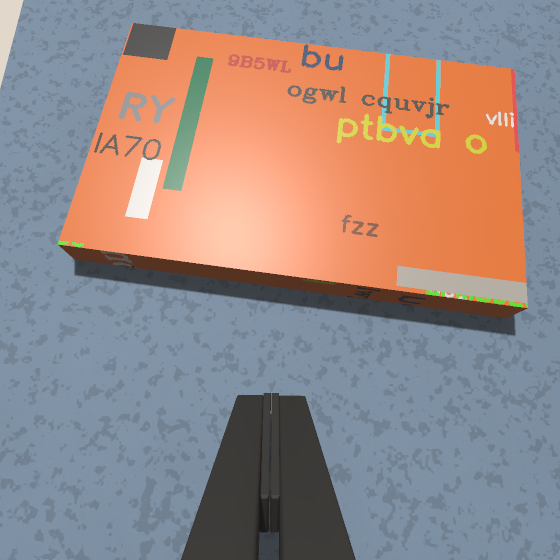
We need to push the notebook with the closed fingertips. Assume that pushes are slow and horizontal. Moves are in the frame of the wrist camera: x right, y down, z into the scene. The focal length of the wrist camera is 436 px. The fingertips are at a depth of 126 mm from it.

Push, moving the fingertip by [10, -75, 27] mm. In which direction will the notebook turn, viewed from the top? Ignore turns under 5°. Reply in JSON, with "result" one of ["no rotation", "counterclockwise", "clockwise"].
{"result": "no rotation"}

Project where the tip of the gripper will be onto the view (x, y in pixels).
[301, 172]
